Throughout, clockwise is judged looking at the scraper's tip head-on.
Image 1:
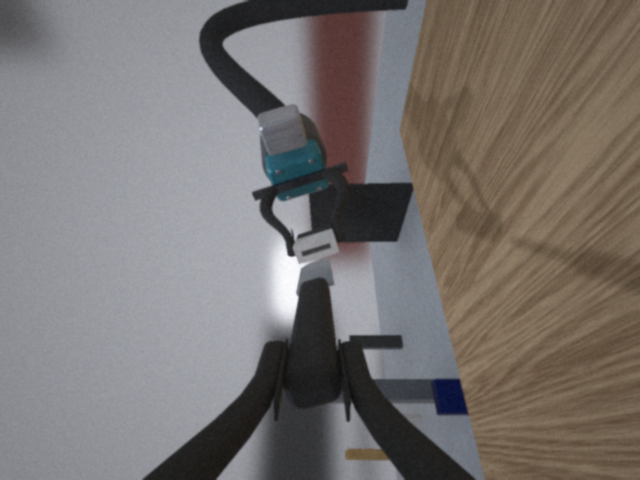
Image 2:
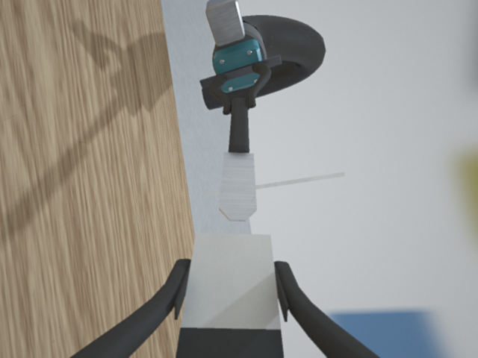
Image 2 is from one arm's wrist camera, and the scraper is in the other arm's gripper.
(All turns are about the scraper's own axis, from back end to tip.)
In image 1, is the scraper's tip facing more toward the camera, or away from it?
Away
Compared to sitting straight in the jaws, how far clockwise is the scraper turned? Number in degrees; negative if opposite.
18
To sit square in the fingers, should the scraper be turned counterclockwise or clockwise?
Counterclockwise
